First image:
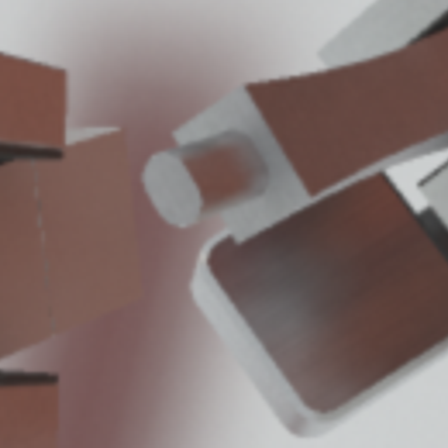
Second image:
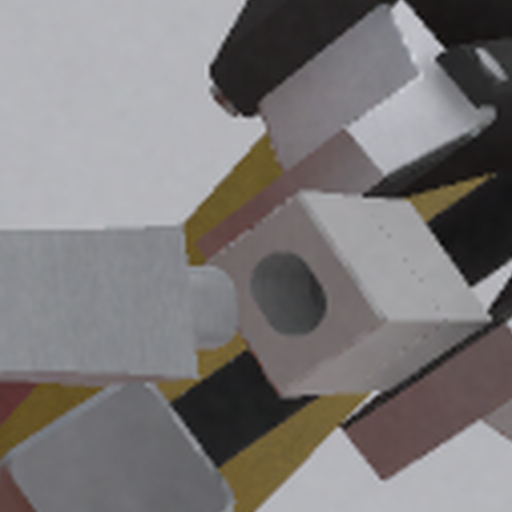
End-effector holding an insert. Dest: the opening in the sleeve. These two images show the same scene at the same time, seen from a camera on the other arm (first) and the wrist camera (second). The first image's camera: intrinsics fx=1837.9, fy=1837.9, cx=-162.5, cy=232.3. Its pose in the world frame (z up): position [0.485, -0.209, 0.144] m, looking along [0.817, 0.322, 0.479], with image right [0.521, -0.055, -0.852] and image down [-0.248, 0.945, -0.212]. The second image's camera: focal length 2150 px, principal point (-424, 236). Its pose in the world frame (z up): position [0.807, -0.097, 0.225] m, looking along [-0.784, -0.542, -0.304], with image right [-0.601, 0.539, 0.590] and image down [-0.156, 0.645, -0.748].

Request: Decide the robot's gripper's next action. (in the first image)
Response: Roll the insert 29 deg anticlockwise, as seen from its tail end. Shift the insert 0.1 cm toward the top of the picture and 0.1 cm away from the viewer. Then slide it straight in.
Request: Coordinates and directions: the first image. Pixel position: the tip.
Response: (172, 190)
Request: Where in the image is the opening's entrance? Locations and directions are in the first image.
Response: (74, 211)
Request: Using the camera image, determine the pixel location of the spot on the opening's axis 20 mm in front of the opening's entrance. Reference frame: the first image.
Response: (199, 167)
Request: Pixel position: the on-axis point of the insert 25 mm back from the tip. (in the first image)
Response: (306, 140)
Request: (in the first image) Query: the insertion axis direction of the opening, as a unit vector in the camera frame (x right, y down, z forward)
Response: [-0.66, 0.21, -0.72]
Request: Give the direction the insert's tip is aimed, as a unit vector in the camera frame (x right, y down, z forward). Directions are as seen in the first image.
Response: [-0.66, 0.21, -0.72]
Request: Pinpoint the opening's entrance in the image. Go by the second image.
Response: (287, 294)
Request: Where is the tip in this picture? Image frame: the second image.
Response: (211, 307)
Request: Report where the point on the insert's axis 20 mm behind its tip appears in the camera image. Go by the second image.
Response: (86, 306)
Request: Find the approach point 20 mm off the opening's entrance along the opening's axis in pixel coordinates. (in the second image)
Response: (176, 292)
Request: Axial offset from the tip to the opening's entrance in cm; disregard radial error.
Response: 1.4 cm
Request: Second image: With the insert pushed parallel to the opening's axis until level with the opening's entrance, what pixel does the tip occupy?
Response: (284, 307)
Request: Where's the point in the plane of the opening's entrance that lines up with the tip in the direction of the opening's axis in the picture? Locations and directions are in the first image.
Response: (85, 221)
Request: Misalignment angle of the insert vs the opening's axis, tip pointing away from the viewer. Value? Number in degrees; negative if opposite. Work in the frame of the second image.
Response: 0
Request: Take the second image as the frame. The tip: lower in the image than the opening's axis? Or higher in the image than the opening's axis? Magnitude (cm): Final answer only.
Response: 0.1 cm lower
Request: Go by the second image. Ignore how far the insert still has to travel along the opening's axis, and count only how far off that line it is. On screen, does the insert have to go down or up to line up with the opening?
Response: Up
